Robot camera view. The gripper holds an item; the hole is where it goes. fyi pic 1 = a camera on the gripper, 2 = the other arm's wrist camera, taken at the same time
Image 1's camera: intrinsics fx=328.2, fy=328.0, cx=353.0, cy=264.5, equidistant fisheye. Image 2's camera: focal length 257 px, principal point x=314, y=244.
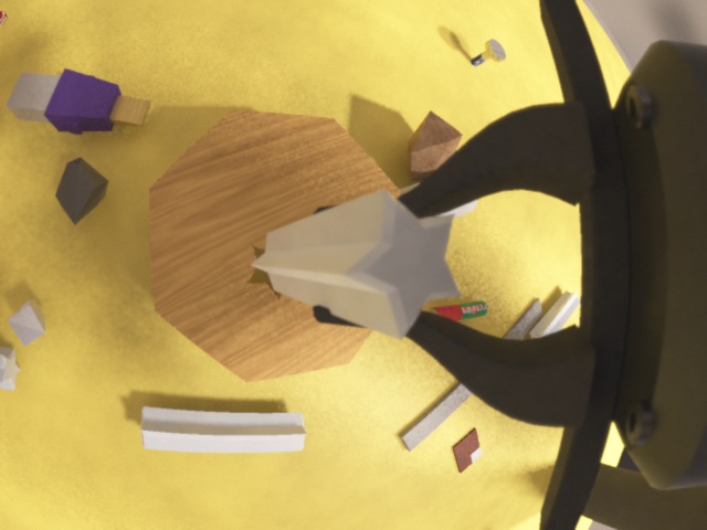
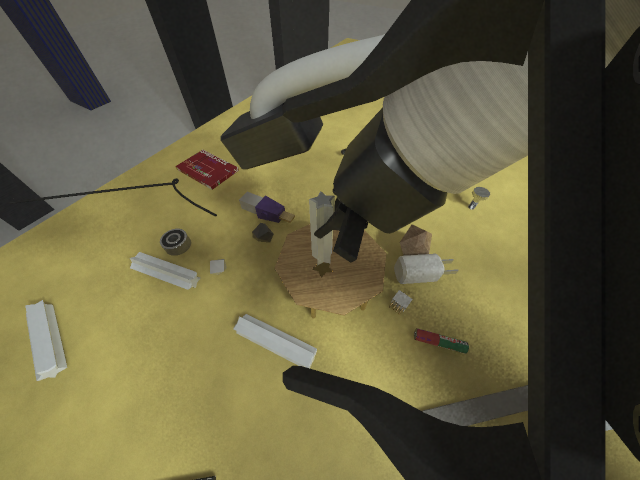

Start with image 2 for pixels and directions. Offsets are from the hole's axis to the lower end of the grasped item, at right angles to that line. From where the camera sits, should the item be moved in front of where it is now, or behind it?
in front

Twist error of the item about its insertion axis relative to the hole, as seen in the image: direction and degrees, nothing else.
clockwise 18.5°

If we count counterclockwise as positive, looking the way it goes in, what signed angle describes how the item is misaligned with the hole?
-18.5°

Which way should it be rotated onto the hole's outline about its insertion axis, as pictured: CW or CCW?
CCW

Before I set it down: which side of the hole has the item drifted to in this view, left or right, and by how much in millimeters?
Left, 1 millimeter

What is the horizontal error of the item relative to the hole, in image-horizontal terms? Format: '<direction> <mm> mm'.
left 1 mm

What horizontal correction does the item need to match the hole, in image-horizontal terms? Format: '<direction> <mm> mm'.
right 1 mm
